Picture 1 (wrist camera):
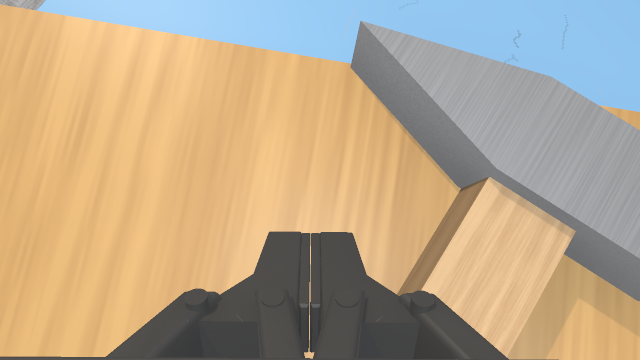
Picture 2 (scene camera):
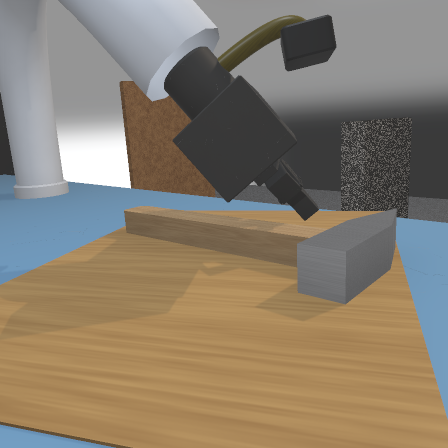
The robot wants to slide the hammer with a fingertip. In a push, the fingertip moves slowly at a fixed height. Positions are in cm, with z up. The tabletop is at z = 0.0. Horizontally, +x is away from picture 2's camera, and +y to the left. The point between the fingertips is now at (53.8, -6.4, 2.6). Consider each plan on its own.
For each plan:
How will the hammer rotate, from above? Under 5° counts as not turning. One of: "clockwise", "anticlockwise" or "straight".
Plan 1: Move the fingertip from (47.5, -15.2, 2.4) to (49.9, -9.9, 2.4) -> anticlockwise
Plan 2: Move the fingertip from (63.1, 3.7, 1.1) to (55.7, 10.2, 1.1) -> anticlockwise
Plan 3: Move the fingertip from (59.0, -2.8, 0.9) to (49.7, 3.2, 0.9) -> anticlockwise
